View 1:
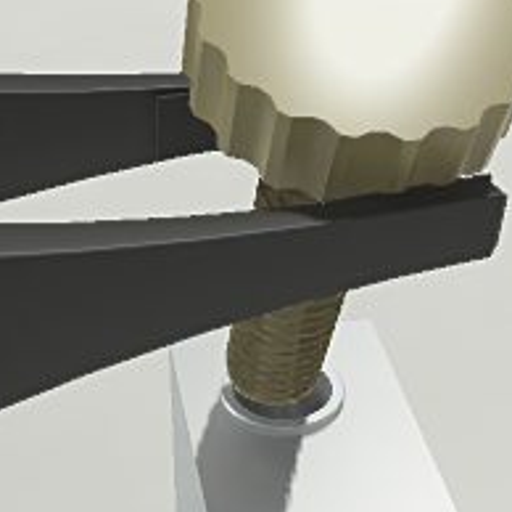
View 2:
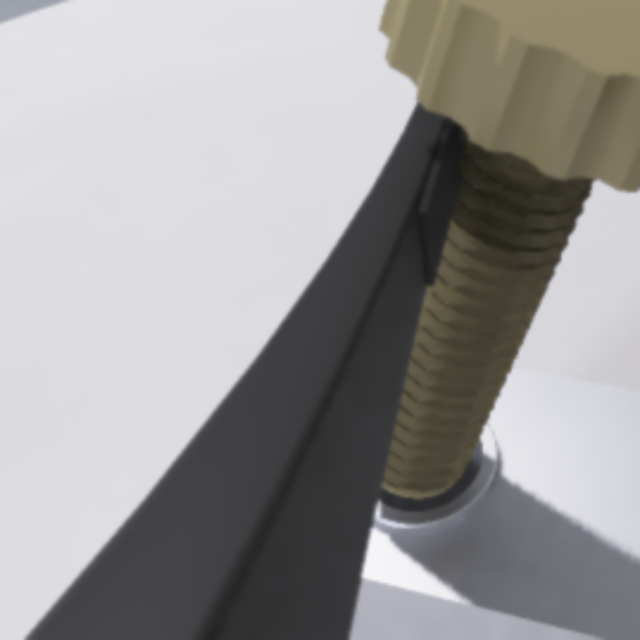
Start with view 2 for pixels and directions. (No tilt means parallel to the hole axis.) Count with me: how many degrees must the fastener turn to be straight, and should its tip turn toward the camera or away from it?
8 degrees, toward the camera.

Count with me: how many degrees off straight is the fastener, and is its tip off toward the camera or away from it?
8 degrees, away from the camera.

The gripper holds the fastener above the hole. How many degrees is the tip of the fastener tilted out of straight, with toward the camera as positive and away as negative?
-8°

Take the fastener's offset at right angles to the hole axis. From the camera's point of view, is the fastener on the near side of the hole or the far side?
The near side.

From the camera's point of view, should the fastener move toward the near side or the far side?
Toward the far side.

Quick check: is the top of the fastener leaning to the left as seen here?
No.

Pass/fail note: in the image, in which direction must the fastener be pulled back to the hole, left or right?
Right

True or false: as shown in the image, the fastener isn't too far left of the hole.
False
